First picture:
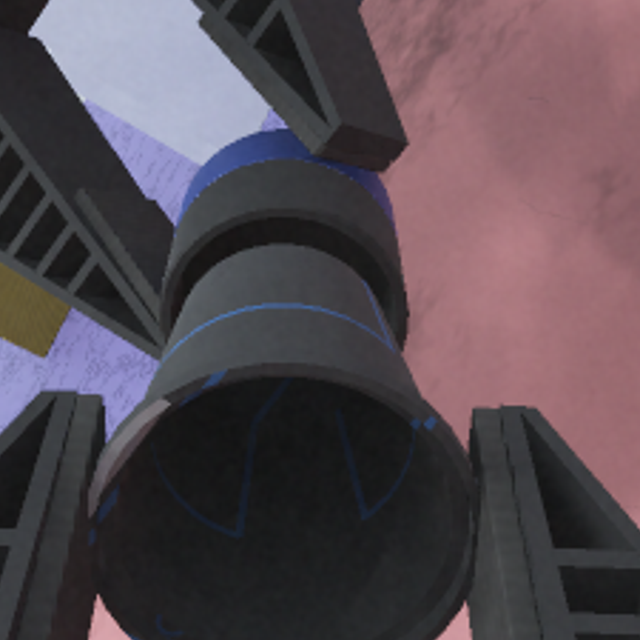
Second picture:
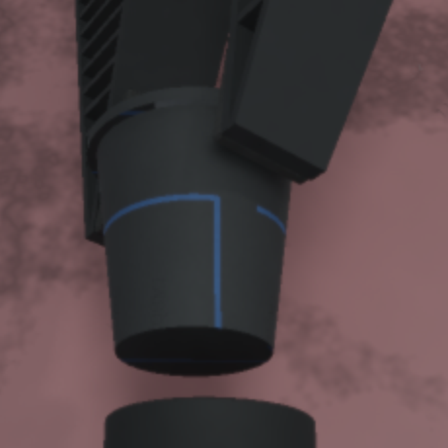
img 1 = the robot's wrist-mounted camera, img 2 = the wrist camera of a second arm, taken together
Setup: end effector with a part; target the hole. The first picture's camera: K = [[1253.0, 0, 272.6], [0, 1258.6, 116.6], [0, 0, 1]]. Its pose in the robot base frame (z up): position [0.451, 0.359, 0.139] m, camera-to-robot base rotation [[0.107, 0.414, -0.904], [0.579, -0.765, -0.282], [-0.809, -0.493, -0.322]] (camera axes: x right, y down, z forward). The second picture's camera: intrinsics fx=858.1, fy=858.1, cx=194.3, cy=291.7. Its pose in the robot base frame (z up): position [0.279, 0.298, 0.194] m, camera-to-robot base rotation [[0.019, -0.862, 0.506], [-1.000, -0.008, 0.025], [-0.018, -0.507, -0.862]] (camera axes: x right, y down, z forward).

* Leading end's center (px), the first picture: [281, 338]
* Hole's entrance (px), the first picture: [283, 321]
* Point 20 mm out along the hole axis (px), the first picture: [280, 413]
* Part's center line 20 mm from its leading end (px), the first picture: [282, 442]
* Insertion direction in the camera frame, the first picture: [0.03, -0.33, 0.94]
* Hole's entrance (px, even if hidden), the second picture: [209, 421]
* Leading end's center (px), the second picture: [194, 353]
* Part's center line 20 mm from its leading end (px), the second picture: [194, 231]
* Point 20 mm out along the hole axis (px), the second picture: [211, 292]
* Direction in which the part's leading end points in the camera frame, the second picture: [-0.01, 0.92, -0.38]
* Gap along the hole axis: 0.0097 m
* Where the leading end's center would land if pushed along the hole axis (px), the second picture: [192, 418]
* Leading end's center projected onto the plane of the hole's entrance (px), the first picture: [283, 298]
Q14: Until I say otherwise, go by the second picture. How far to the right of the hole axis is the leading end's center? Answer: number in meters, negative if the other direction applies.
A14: -0.0025
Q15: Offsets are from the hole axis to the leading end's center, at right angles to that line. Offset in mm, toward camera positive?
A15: 1.7 mm
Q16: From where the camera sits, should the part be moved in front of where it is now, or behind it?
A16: behind
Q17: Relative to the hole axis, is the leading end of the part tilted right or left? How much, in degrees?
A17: 1° right
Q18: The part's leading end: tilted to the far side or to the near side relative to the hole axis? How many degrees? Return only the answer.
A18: 1° to the near side
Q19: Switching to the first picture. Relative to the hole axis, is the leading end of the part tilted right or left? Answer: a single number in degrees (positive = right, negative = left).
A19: -1
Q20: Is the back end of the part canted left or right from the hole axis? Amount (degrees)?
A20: 1° right
